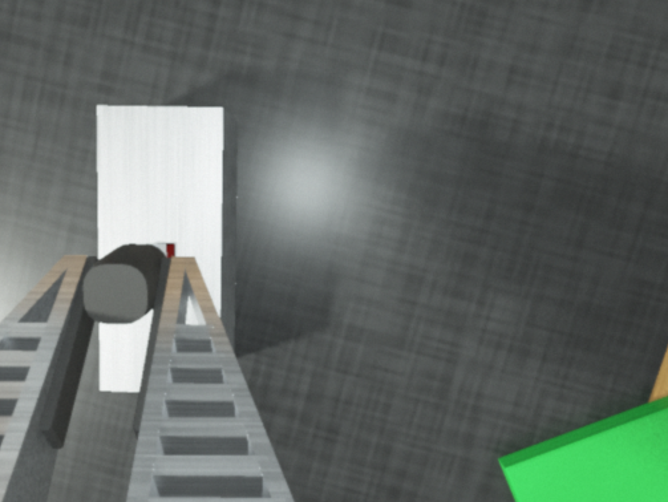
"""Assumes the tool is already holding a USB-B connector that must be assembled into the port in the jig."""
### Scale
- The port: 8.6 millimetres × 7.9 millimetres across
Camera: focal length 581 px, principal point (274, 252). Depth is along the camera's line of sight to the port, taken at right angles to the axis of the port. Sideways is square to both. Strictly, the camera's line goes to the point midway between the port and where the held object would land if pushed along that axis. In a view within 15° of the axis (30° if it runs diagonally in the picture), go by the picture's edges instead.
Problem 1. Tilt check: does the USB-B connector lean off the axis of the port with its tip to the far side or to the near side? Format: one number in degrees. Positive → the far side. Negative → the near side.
2
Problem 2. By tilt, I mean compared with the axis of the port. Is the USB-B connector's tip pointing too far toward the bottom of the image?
No
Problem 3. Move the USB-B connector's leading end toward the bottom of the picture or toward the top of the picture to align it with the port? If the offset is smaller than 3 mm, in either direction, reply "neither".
neither
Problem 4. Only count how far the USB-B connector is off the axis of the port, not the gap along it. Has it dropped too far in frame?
No
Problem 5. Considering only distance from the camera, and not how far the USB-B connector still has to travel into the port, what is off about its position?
It is too close to the camera
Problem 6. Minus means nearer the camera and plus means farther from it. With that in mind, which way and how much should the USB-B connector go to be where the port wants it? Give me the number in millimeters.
+3.2 mm
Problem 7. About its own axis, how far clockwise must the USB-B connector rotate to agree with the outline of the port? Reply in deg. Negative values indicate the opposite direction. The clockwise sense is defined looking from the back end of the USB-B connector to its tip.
0
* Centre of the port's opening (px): (160, 259)
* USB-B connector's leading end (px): (150, 260)
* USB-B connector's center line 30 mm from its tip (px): (117, 292)
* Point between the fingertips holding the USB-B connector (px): (133, 268)
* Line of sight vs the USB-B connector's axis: 16 degrees
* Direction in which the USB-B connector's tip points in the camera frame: [-0.02, -0.18, 0.98]
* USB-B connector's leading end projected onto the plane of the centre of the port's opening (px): (169, 251)
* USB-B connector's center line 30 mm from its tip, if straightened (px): (105, 282)
